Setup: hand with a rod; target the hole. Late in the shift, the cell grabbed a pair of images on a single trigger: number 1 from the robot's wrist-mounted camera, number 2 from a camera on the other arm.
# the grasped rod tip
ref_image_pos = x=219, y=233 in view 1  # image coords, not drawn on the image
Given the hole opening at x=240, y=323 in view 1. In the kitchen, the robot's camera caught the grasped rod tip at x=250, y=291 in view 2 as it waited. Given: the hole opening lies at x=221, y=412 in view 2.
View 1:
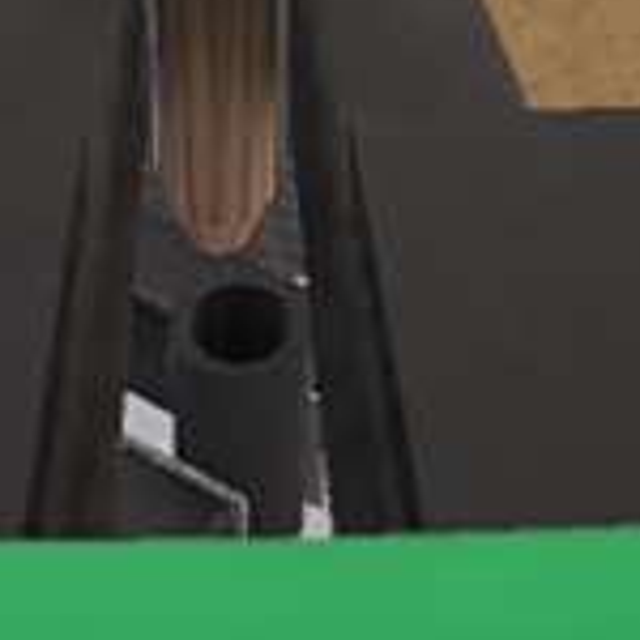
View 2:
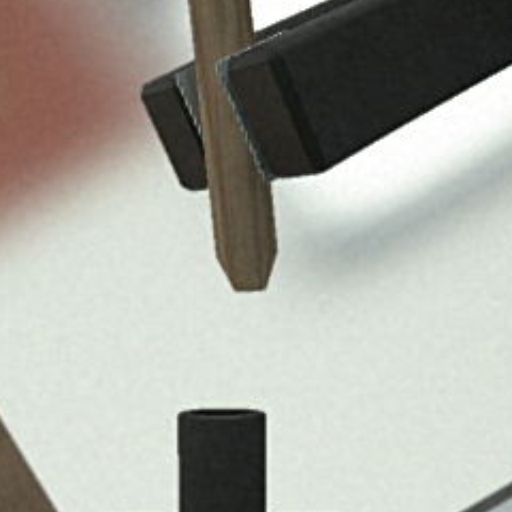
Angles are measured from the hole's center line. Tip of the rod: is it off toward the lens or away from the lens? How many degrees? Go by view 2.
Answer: Away from the lens, 4°

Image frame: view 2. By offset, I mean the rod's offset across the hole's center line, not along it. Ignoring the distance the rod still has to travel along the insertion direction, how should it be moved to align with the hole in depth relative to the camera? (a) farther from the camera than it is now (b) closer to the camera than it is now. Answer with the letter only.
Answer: b

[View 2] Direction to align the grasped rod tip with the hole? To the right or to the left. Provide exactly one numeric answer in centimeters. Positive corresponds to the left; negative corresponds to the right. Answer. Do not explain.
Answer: 0.45

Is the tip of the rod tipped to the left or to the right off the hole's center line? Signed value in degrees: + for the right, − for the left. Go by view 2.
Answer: 5

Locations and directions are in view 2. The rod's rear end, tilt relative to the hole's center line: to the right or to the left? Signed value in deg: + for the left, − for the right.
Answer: 5
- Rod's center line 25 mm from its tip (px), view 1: x=215, y=9
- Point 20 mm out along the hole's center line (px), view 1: x=239, y=185
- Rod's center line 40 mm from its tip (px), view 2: x=223, y=32
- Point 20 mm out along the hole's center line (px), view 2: x=220, y=280
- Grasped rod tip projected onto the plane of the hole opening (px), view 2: x=251, y=411
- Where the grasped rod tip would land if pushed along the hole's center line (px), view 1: x=221, y=359
